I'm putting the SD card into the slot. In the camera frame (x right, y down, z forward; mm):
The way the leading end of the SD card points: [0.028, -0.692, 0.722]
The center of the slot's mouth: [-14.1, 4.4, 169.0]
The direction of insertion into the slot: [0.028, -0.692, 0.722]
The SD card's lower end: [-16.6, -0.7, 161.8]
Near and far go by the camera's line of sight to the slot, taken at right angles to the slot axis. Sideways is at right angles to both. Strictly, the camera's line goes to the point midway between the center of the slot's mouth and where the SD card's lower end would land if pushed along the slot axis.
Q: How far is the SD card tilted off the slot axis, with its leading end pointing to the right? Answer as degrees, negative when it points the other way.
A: 0
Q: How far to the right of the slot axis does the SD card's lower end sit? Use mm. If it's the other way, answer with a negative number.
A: -4
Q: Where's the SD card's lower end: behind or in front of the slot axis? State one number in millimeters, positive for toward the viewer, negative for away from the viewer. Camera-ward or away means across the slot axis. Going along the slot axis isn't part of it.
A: 8
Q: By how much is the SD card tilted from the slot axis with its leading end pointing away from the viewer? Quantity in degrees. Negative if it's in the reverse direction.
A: 0
